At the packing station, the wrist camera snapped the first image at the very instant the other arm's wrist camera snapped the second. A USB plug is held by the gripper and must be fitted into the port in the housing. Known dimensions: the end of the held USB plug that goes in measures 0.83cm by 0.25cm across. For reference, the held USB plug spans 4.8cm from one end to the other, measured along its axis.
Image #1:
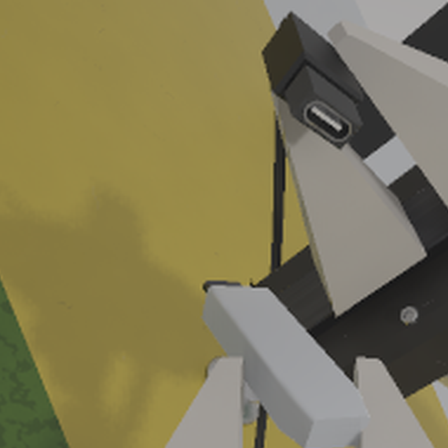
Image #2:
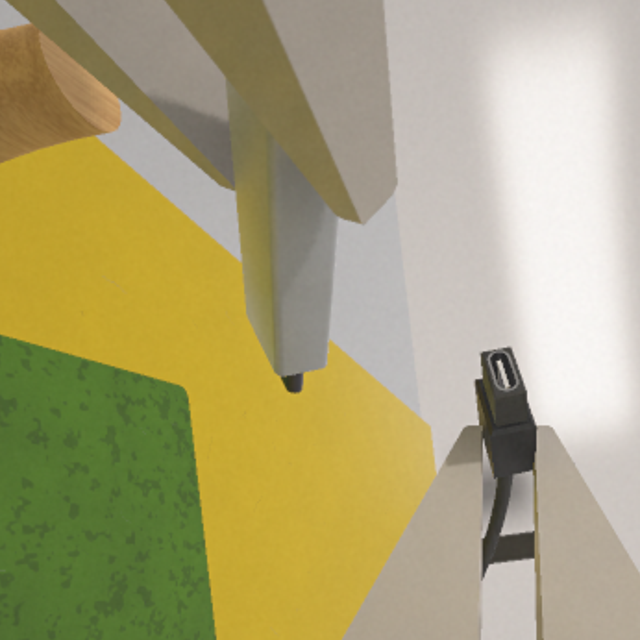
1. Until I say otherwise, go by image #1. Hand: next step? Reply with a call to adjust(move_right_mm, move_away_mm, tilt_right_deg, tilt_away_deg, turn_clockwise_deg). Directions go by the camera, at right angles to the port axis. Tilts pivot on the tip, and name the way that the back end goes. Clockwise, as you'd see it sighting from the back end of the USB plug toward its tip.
adjust(25.6, -23.0, -19, 10, 19)
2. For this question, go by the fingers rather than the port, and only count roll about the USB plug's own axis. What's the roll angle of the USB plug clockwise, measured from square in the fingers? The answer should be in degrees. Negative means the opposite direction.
16
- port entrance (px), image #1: (328, 121)
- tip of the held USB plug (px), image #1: (221, 286)
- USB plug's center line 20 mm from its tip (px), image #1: (262, 338)
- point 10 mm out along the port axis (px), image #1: (339, 155)
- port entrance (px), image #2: (502, 370)
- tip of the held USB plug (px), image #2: (287, 374)
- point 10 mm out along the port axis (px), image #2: (500, 326)
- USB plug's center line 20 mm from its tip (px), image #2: (286, 267)
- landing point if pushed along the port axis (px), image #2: (307, 410)
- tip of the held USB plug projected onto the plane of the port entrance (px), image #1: (217, 256)
